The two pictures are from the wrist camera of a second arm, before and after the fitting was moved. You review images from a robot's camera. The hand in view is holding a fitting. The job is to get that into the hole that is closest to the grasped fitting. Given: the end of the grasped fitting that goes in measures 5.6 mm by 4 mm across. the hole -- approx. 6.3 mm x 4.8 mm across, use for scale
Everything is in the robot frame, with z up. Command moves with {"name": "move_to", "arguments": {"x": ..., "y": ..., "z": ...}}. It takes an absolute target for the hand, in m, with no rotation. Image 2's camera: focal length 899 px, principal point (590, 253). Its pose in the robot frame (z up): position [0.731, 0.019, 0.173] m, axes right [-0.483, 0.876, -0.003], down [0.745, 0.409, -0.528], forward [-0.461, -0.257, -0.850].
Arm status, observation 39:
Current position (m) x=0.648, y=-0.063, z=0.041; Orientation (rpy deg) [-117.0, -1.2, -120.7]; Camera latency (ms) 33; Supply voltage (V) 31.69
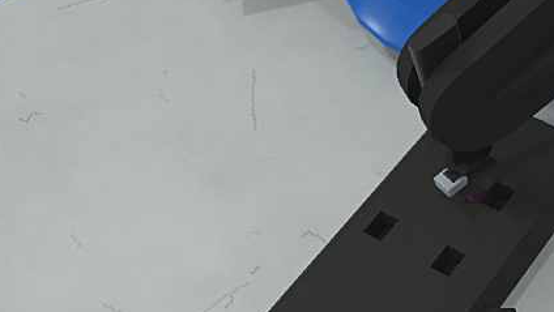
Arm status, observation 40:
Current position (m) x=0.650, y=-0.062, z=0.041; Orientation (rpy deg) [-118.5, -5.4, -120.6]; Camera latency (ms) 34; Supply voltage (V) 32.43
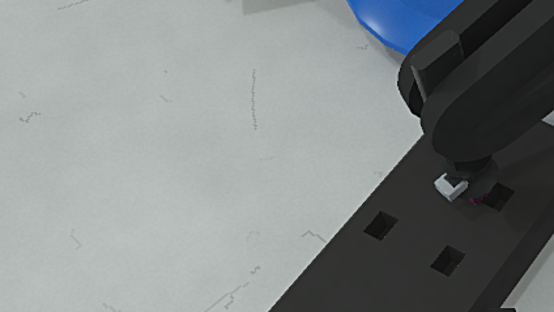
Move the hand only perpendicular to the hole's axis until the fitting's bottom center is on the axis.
{"name": "move_to", "arguments": {"x": 0.649, "y": -0.058, "z": 0.041}}
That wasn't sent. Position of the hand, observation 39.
x=0.648, y=-0.063, z=0.041
